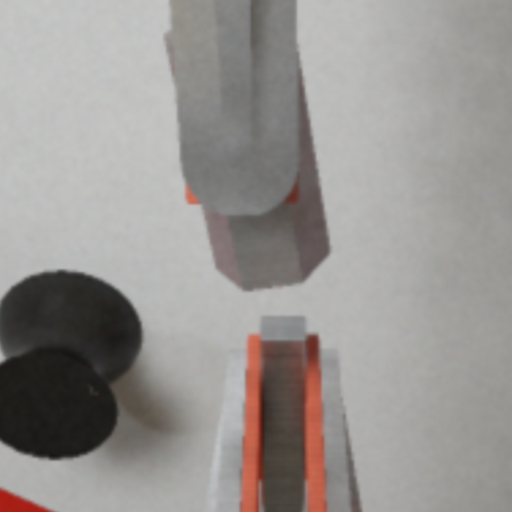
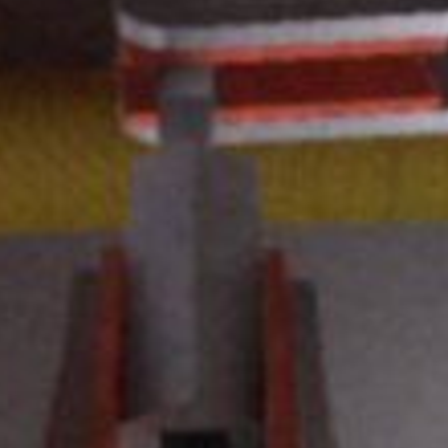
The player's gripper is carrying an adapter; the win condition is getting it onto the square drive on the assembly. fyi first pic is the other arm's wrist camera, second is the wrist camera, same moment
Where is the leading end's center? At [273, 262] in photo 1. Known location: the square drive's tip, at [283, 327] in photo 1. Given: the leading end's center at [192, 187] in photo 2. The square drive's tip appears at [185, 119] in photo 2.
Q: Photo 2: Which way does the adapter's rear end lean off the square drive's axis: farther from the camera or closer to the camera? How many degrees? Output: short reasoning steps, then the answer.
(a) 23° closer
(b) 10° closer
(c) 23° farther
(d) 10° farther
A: If it were straight, the adapter would be seen about 37° from end-on
It's seen about 47° from end-on
Its rear end leans 47 - 37 = 10° farther from the camera, so its leading end points closer to the camera
Final answer: d
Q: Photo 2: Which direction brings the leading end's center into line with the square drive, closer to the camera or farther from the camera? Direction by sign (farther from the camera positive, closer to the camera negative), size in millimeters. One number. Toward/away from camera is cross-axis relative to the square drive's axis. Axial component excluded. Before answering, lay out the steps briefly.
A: Photo 2: leading end at [192, 187], square drive at [185, 119]
Photo 1: leading end at [273, 262], square drive at [283, 327]
Let g be the gap along the axis, d the offset away from photo 2's camera, and s the offset to the right in photo 2
s ≈ 0.9 mm
In photo 2 it looks 7.2 mm out along the axis: 0.57 g + 0.82 d = 7.2
In photo 1 it looks 8.6 mm out along the axis: 0.84 g + 0.01 d - 0.54 s = 8.6
Solving: g = 10.8 mm, d = 1.3 mm
Final answer: -1.3
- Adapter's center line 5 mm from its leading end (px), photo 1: [267, 230]
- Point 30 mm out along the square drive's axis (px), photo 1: [283, 124]
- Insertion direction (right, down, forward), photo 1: [0.00, 0.87, 0.49]
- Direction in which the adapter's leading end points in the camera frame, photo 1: [0.16, 0.85, 0.49]
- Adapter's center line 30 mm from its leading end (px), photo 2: [192, 423]
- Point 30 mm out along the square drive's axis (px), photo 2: [180, 299]
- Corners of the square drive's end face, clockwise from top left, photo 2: [157, 95], [215, 96], [213, 143], [157, 142]
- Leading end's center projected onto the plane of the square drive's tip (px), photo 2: [193, 128]
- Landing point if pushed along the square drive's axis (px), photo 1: [274, 330]
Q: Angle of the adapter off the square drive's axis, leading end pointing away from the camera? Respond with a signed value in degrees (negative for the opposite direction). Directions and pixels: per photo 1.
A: 1
